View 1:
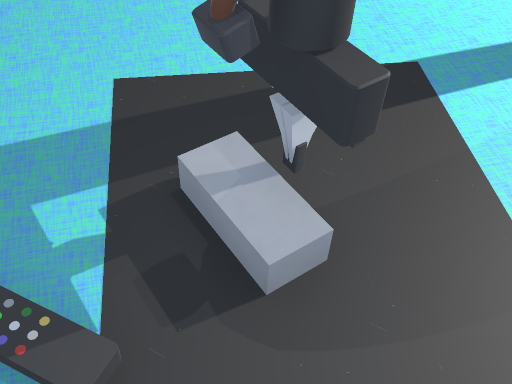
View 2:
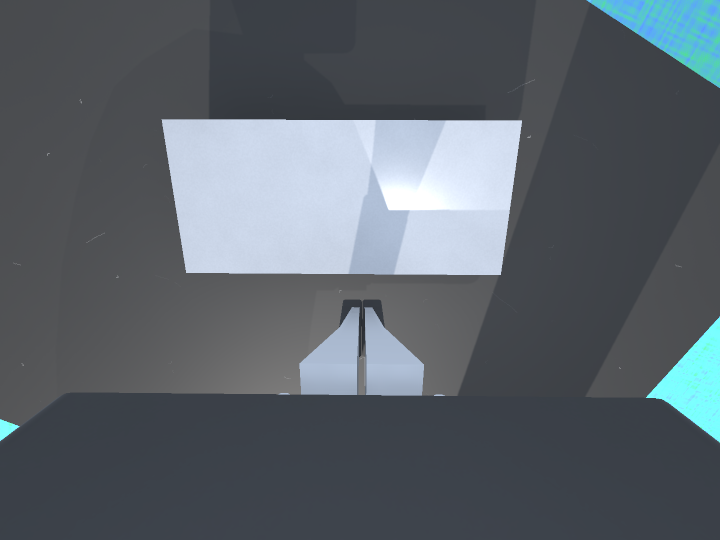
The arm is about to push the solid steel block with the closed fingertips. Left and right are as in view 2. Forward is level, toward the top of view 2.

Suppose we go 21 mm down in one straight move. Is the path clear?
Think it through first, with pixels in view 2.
Path of the gripper's tip: (362, 310) to (362, 293)
Height above the table: 35 mm to 14 mm
Nothing is in the way.
Answer: Yes
